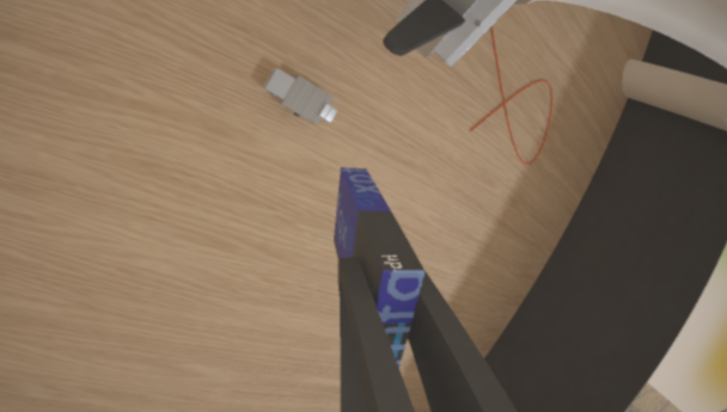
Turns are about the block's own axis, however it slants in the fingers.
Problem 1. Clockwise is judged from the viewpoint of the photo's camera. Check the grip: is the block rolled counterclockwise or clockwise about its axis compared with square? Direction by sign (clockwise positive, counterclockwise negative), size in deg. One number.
+5.3
